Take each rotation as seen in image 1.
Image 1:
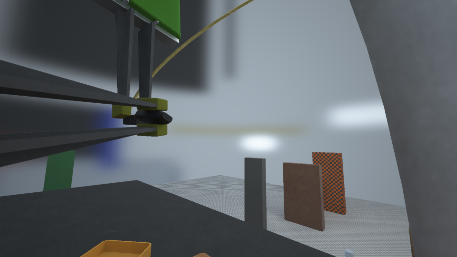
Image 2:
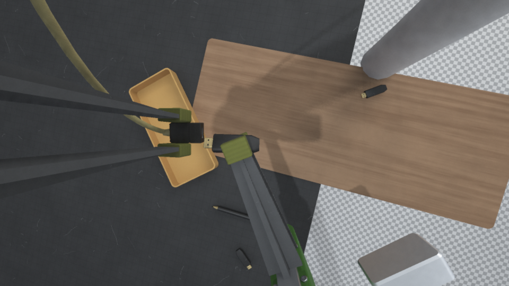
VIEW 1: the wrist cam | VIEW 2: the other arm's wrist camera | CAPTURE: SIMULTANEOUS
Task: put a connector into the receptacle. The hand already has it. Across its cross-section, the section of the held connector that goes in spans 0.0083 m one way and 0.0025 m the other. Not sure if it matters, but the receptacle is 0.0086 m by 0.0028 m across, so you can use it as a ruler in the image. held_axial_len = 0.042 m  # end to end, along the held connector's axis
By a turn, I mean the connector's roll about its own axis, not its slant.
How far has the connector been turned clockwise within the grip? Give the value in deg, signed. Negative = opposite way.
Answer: +29
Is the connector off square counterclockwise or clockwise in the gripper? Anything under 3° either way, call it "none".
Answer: Clockwise
